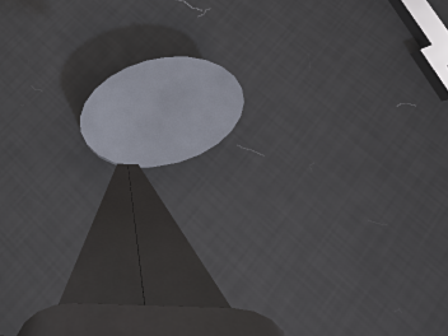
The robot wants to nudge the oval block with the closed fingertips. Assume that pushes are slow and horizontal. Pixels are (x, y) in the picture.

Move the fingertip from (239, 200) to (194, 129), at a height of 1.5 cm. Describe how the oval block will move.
It slides, and turns counterclockwise by about 10° (seen from above).

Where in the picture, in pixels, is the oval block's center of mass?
(158, 114)

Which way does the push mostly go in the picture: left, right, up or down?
up
